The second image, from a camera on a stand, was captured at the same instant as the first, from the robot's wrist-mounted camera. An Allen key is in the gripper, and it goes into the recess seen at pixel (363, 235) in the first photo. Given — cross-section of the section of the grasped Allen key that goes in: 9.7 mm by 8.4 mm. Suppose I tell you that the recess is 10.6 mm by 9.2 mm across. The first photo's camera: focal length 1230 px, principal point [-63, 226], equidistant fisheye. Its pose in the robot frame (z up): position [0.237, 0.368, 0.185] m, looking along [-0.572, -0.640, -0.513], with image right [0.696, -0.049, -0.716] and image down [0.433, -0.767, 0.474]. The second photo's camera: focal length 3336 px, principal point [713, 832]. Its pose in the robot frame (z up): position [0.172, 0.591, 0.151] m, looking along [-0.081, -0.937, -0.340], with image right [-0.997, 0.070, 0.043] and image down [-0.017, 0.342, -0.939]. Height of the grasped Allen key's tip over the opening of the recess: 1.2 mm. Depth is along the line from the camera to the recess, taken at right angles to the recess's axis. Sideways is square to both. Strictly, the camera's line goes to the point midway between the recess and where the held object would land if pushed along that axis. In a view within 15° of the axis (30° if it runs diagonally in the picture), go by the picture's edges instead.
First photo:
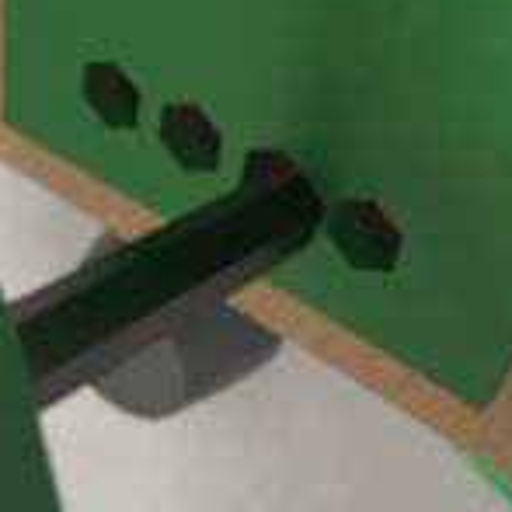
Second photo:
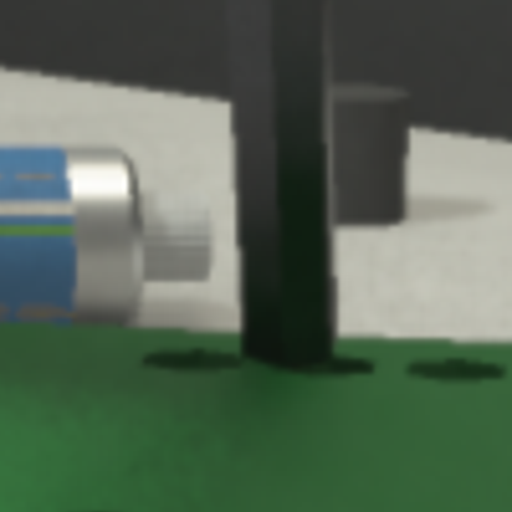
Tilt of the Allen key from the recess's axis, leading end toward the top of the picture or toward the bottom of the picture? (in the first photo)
down
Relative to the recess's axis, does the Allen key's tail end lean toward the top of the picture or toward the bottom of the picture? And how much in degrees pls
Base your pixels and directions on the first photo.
5.4° up
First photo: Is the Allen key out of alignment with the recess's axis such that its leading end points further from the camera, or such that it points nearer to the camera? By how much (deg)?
13.0° further
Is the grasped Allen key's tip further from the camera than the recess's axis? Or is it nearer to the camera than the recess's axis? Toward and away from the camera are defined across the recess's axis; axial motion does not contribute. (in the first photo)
further
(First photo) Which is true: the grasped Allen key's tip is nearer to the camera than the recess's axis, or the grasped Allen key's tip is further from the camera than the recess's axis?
further
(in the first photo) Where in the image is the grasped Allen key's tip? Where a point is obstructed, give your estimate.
[291, 206]
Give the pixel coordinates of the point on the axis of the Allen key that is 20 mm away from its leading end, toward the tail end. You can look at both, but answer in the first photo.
[197, 260]
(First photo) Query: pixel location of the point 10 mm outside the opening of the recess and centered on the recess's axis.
[316, 281]
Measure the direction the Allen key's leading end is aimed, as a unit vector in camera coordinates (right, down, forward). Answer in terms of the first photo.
[0.69, -0.28, 0.66]
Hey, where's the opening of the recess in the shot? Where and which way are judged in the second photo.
[193, 360]
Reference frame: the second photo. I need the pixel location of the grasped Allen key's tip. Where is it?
[290, 350]
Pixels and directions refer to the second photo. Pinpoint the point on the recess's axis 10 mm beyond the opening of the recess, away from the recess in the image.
[192, 252]
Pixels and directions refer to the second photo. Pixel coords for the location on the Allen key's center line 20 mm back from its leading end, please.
[283, 147]
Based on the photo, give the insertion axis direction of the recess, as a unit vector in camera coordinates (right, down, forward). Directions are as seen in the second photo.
[-0.04, 0.94, 0.34]
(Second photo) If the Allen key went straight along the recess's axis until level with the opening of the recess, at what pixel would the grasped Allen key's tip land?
[290, 362]
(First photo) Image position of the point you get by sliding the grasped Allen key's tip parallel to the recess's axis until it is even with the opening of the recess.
[297, 201]
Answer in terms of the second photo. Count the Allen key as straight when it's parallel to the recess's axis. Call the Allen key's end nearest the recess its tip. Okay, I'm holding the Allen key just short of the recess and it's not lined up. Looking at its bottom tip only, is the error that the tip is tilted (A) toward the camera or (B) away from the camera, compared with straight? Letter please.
B
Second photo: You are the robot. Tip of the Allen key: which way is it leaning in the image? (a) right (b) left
a
